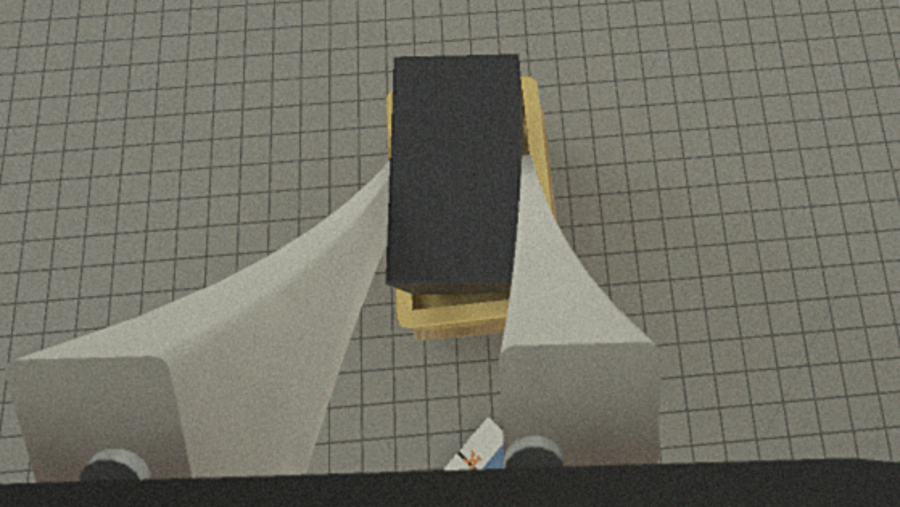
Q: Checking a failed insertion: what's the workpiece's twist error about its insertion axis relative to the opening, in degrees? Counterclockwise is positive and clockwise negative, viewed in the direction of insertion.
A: -4.6°
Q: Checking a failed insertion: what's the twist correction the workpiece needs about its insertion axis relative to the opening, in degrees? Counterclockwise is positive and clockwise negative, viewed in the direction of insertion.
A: 4.6°
